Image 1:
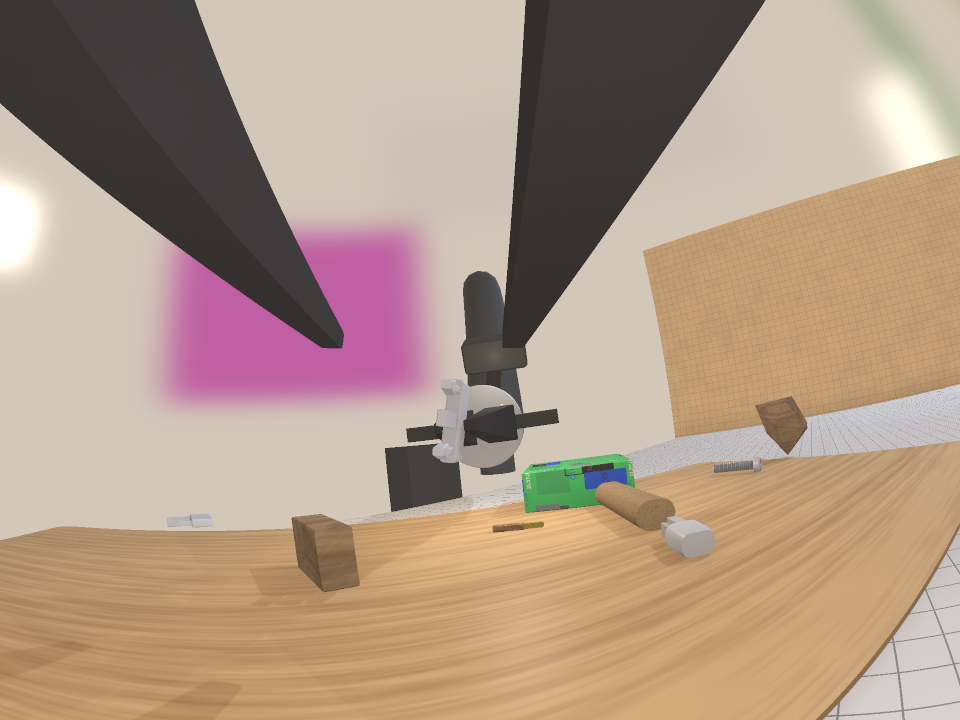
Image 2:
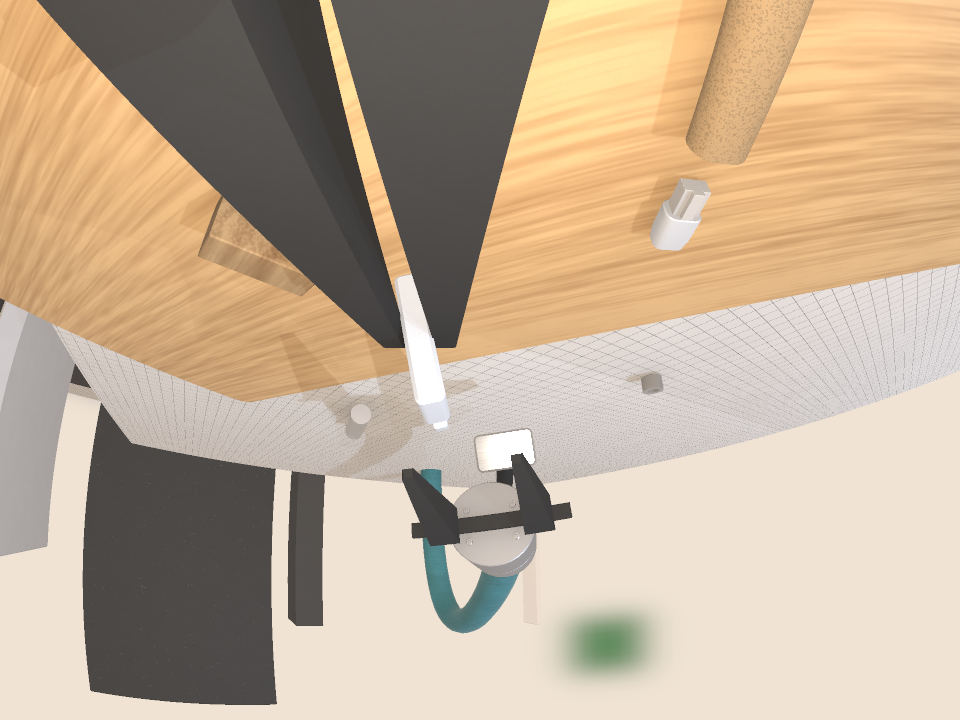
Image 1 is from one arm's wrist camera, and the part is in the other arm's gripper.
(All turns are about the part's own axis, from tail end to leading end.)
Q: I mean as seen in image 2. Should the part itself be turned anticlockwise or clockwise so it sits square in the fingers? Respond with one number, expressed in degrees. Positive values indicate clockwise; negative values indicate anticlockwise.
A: +13
